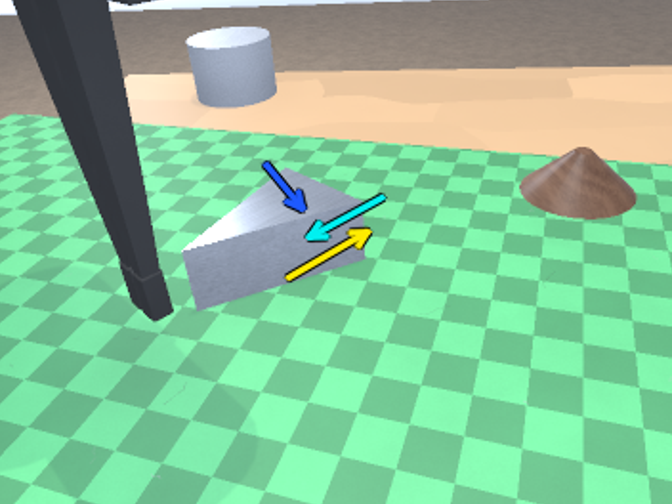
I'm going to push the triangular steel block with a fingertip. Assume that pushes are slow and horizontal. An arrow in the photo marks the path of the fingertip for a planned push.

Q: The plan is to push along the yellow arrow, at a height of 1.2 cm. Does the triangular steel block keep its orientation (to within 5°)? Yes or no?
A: No
